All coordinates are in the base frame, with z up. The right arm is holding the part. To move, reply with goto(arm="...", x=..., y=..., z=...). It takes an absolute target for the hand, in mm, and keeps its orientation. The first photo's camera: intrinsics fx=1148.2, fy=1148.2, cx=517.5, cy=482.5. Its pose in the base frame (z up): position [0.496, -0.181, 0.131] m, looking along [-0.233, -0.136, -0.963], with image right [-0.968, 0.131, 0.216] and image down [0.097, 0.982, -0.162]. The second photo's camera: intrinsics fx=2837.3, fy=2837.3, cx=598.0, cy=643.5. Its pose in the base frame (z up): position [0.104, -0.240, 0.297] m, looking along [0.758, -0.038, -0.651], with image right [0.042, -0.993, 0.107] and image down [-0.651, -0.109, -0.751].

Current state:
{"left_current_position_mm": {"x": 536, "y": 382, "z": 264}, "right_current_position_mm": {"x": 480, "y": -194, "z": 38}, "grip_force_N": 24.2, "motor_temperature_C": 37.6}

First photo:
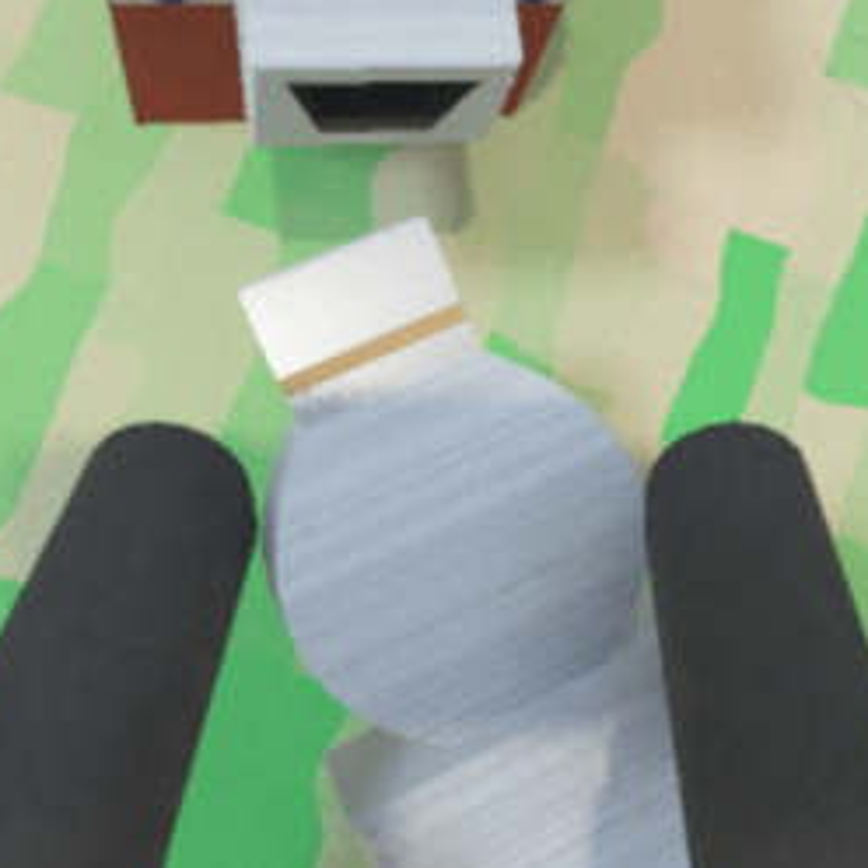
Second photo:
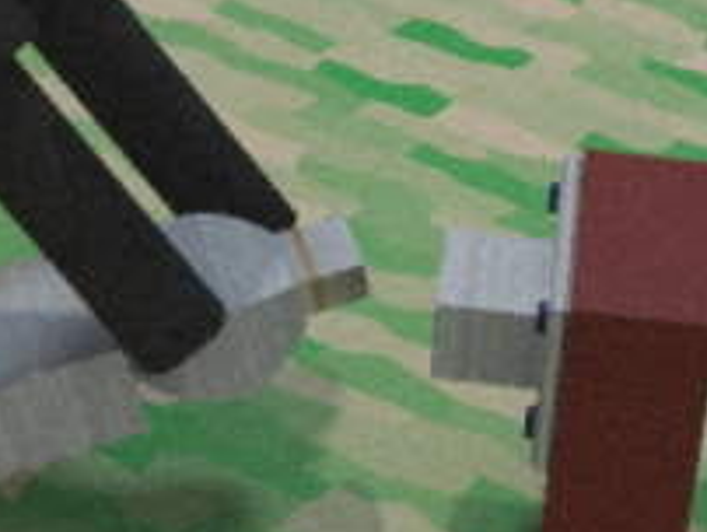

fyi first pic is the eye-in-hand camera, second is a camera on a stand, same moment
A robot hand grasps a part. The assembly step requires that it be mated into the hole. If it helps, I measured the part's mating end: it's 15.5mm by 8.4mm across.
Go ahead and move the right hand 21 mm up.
goto(arm="right", x=480, y=-194, z=59)
